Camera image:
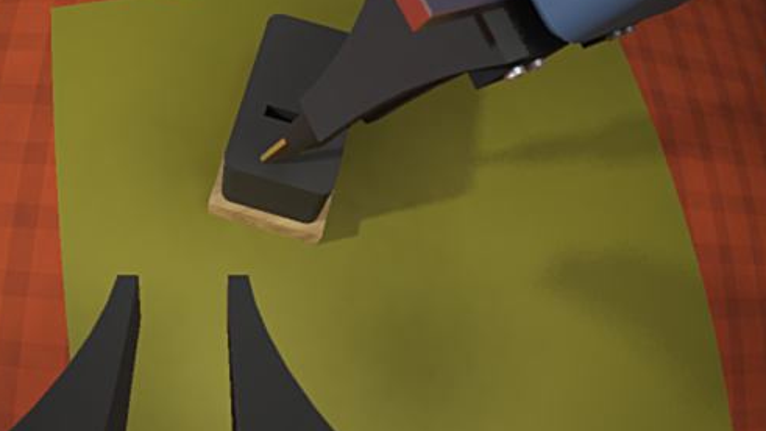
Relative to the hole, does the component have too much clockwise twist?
No.
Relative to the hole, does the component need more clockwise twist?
Yes.
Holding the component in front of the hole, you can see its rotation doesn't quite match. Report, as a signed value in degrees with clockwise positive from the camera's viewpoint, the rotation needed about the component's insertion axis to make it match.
+35 degrees
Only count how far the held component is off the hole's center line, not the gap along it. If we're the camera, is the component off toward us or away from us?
toward us
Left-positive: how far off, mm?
2.0 mm
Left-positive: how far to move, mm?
-2.0 mm
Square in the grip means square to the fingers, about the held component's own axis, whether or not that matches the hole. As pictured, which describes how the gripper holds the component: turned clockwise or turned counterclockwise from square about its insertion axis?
It's held turned clockwise from square.
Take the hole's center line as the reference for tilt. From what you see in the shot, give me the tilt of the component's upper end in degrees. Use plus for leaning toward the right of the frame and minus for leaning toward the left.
18°
